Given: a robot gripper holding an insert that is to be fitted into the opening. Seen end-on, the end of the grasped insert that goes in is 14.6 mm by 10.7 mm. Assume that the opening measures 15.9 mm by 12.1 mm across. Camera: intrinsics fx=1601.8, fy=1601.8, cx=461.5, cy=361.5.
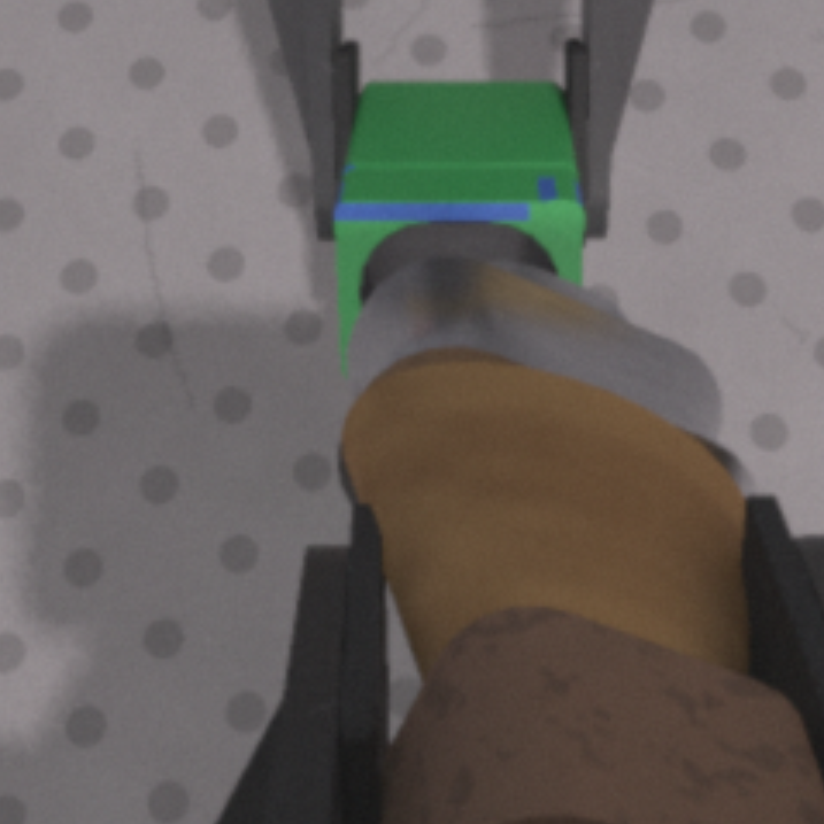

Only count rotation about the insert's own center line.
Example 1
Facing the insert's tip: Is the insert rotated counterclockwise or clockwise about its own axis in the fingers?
Counterclockwise
